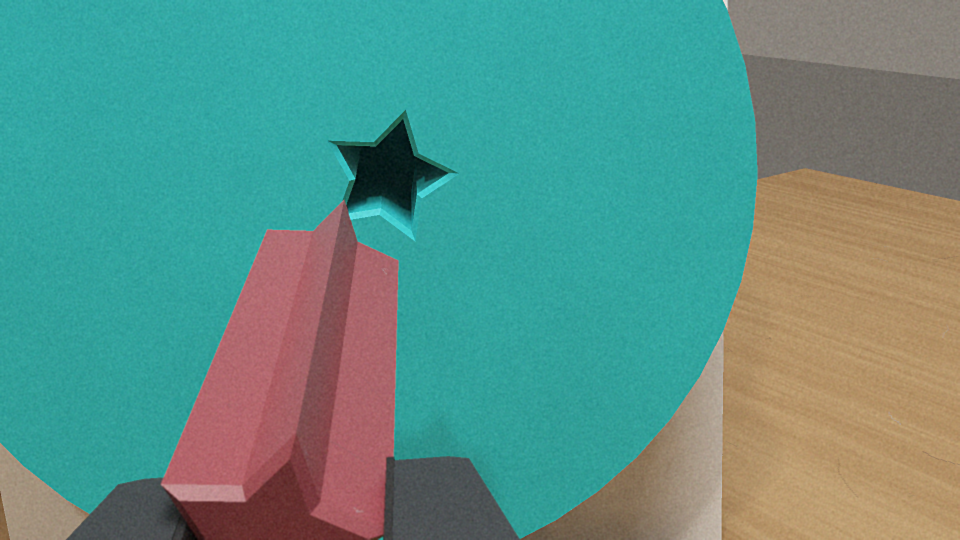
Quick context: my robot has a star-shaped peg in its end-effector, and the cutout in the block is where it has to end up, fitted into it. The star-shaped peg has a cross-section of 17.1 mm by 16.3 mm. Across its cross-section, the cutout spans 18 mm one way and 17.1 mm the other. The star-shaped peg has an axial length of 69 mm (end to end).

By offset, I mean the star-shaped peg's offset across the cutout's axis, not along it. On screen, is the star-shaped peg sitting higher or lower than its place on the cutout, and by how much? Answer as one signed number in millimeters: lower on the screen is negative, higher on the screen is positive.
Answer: -3 mm
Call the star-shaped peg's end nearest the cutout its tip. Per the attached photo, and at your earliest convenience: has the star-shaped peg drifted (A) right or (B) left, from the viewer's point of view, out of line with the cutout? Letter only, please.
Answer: B
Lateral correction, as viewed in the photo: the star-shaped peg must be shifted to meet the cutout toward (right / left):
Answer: Right
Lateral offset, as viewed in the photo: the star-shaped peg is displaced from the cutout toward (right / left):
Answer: Left
